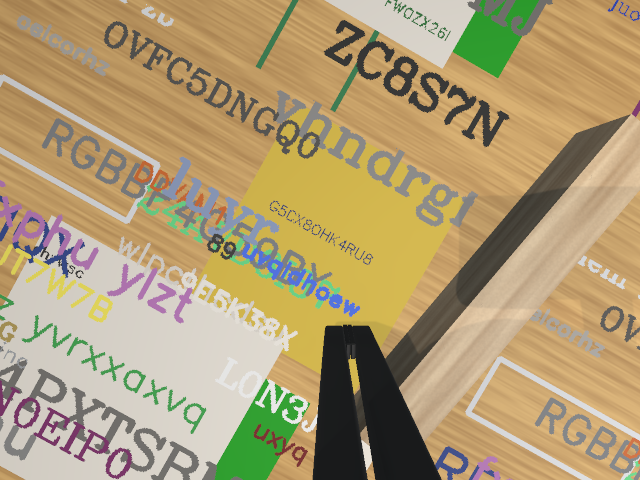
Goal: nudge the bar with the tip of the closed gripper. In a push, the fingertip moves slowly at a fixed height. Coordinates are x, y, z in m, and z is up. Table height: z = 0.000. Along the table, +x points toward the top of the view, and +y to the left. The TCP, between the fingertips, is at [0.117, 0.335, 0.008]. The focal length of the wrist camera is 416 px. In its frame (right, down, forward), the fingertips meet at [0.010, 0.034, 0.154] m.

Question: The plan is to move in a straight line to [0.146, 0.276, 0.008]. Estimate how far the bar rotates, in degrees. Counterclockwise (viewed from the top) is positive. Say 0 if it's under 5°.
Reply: 0
